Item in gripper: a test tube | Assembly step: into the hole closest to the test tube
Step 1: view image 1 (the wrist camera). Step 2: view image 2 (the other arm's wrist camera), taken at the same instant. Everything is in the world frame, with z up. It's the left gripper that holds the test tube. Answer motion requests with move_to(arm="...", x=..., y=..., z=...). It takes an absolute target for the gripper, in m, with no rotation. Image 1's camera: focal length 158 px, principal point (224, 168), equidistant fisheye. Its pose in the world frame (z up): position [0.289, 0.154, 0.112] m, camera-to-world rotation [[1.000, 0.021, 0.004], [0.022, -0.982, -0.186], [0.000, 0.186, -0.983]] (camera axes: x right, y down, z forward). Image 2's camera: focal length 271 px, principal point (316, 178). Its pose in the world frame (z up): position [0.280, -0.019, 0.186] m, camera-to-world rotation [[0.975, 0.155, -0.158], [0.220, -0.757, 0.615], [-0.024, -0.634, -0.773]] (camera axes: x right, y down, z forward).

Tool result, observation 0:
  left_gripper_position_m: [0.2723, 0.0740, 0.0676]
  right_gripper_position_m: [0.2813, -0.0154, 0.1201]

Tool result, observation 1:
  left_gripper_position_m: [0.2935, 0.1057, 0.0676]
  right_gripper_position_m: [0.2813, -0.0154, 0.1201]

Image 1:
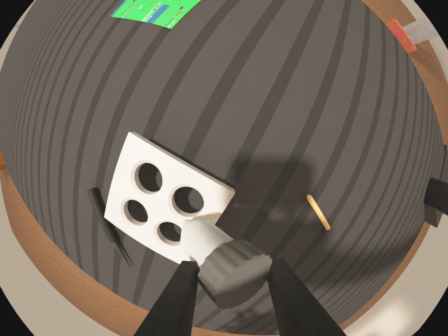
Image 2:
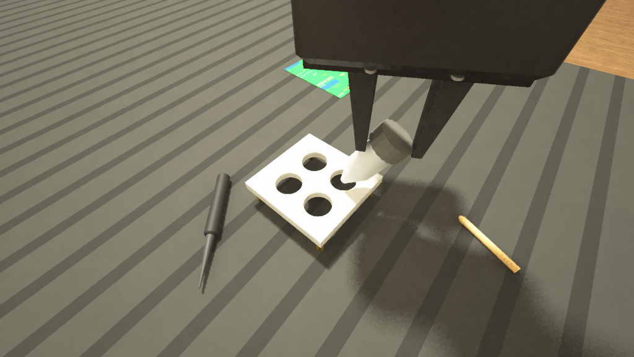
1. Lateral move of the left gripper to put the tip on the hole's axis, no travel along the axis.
move_to(arm="left", x=0.2924, y=0.1147, z=0.0676)
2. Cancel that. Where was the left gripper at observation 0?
[0.2723, 0.0740, 0.0676]
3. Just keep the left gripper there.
move_to(arm="left", x=0.2935, y=0.1057, z=0.0676)
